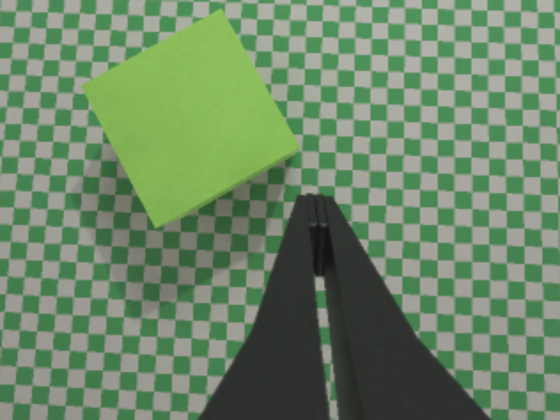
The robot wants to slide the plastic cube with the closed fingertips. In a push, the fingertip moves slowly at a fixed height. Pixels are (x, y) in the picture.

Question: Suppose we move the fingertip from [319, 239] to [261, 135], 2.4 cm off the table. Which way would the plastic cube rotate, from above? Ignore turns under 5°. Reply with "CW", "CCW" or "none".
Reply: CCW
